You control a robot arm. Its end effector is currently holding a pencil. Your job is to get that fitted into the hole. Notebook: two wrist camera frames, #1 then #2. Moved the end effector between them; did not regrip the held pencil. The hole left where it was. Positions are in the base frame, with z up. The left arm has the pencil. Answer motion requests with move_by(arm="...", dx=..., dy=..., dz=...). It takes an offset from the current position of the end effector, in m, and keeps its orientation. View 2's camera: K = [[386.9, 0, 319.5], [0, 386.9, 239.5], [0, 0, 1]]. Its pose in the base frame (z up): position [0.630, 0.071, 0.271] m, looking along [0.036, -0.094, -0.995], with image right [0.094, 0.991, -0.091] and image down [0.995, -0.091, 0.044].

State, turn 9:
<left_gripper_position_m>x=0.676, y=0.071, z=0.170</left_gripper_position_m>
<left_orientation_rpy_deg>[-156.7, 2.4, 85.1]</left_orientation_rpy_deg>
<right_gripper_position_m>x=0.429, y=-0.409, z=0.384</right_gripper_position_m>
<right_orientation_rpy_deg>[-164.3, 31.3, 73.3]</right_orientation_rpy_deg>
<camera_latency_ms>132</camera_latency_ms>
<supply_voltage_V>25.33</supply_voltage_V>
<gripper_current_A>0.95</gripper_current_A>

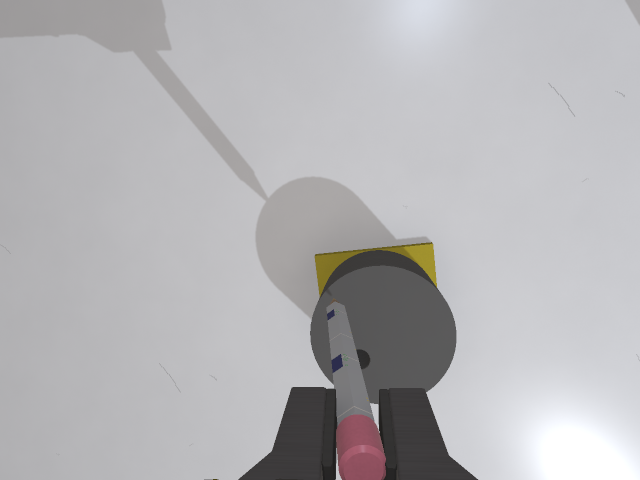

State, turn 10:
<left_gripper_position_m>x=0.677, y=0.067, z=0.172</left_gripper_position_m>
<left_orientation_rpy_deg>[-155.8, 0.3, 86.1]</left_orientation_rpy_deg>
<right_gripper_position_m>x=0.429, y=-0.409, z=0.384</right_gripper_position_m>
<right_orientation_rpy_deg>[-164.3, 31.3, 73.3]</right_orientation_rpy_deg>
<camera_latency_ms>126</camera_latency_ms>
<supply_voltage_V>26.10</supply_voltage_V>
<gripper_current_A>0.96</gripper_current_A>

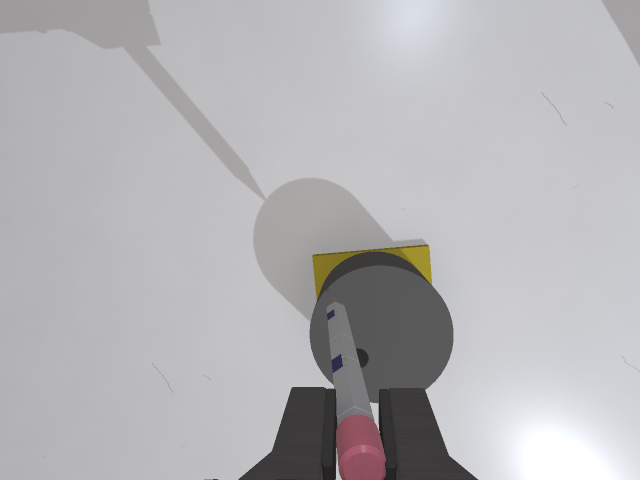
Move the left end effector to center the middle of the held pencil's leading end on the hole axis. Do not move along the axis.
move_by(arm="left", dx=0.036, dy=0.010, dz=-0.003)
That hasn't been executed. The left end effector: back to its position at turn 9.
move_by(arm="left", dx=-0.001, dy=0.004, dz=-0.002)
